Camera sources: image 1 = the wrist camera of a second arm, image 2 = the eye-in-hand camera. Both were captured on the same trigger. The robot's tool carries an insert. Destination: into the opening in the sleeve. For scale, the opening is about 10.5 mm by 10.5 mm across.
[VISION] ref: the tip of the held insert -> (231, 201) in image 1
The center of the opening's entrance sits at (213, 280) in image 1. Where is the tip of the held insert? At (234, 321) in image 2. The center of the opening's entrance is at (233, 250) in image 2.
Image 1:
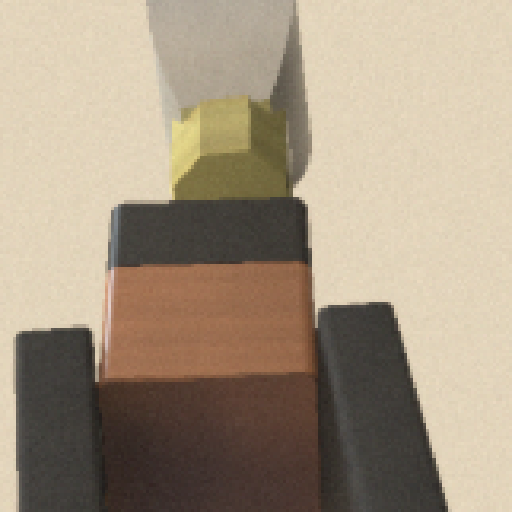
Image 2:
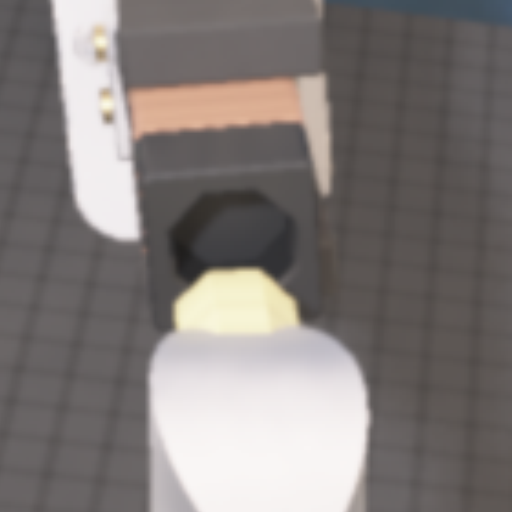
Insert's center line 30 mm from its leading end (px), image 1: (230, 37)
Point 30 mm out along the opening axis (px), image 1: (214, 99)
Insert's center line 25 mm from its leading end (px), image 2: (257, 470)
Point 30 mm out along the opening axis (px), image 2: (261, 416)
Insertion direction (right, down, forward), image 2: [-0.14, -0.56, 0.81]
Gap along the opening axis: 10.5 mm
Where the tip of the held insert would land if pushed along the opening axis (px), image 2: (225, 266)
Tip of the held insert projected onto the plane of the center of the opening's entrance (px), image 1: (232, 270)
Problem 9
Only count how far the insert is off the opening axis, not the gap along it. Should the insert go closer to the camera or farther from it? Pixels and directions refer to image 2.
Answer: Closer
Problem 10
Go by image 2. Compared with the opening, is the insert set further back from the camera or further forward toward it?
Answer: Further back
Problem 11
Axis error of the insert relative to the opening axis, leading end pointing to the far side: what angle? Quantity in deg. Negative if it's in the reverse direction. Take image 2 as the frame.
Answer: 0
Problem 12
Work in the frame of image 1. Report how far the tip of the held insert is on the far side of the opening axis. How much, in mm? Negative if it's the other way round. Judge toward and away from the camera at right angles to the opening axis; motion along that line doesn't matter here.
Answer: -0.9
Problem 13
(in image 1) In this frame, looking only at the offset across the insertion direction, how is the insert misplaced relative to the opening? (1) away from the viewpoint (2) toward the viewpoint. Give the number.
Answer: 2
